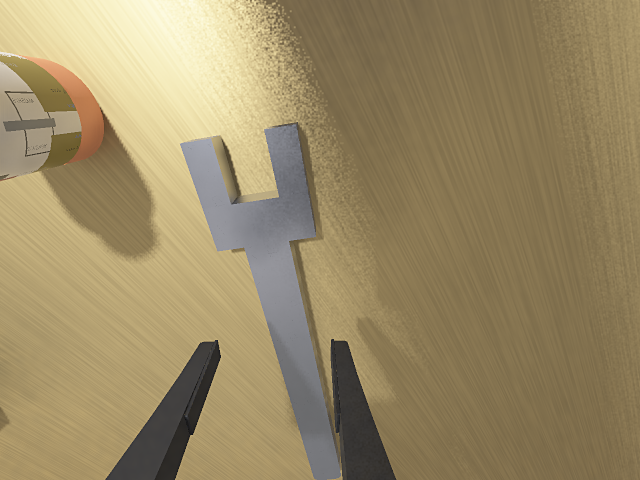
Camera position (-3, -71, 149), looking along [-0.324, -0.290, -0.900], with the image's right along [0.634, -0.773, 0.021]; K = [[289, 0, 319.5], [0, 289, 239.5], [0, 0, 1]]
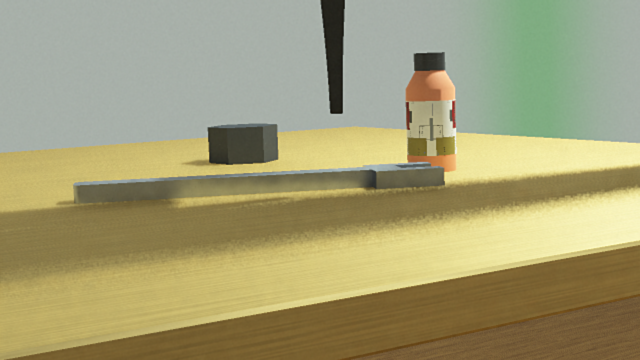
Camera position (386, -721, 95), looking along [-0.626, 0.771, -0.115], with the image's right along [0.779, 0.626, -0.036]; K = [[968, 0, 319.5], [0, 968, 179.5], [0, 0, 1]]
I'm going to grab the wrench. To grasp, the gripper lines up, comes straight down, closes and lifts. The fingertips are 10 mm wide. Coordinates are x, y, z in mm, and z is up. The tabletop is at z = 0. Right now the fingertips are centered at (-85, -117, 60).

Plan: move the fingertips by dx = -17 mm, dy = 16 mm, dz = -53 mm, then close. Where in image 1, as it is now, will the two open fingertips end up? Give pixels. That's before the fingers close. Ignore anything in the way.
(207, 282) and (286, 282)

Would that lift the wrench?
No

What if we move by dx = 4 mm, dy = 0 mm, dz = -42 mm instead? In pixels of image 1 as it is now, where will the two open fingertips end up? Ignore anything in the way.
(246, 283) and (331, 283)

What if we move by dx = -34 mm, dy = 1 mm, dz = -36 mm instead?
(205, 334) and (287, 333)

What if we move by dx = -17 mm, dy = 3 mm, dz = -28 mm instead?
(214, 323) and (303, 322)
